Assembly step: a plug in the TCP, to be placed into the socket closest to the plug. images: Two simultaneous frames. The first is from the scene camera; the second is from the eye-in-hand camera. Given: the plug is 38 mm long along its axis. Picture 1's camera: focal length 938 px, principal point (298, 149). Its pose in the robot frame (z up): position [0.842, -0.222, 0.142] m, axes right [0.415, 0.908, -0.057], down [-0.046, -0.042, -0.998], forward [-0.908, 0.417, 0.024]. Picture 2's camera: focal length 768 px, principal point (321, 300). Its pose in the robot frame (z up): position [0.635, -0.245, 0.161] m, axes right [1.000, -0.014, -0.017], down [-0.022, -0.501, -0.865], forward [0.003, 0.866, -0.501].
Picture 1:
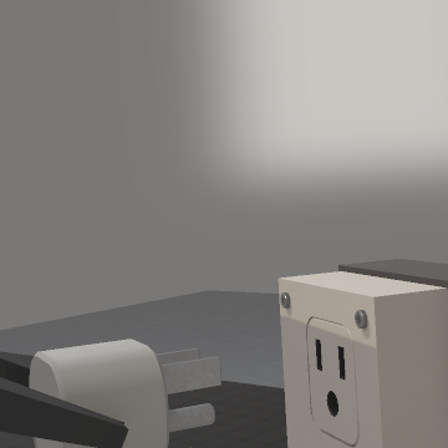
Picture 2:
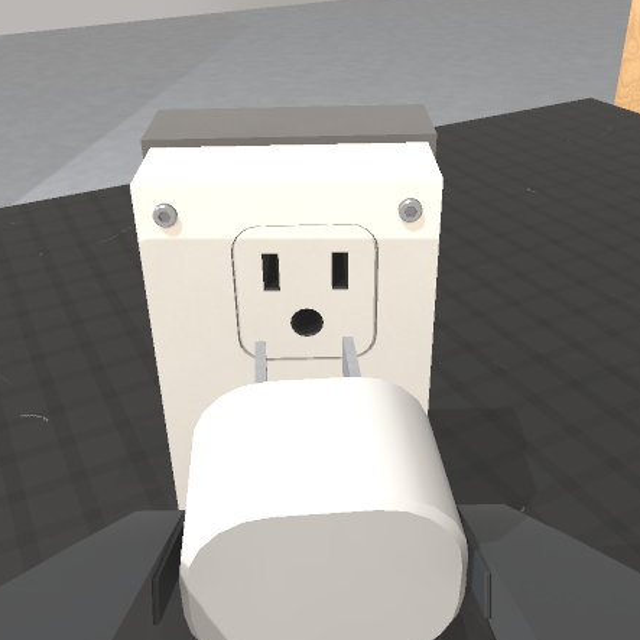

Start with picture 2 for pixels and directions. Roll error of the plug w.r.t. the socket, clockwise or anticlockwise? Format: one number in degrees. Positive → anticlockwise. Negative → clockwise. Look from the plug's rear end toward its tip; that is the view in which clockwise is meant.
-0.3

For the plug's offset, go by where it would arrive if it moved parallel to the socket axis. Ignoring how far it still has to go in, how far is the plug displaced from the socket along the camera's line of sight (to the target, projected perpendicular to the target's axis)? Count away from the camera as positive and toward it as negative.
-2.6 mm

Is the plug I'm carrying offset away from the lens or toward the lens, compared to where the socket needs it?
It's offset toward the lens.

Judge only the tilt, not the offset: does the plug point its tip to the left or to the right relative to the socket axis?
Left
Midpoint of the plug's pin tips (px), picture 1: (210, 387)
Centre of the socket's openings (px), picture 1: (331, 379)
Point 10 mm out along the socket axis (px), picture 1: (294, 385)
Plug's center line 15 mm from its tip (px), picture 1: (149, 398)
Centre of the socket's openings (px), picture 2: (306, 296)
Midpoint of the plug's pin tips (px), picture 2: (305, 383)
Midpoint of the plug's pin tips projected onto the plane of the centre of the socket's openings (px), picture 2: (306, 283)
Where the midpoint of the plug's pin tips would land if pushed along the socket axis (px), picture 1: (330, 369)

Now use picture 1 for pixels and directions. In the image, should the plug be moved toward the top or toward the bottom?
Bottom
